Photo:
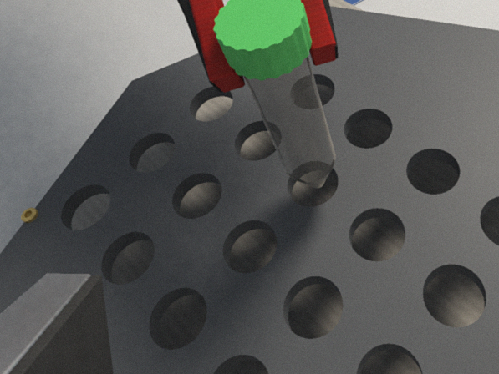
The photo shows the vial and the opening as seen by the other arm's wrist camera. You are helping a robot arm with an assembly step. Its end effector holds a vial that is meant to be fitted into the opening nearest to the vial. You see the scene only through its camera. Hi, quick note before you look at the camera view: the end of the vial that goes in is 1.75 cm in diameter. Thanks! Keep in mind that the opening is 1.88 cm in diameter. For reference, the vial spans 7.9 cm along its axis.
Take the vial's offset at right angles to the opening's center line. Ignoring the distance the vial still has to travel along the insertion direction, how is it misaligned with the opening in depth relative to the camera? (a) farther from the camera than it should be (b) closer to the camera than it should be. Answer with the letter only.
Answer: b
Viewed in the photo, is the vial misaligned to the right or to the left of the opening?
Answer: Right
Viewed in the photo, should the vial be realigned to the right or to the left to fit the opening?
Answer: Left
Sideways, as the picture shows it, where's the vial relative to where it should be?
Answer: Too far right
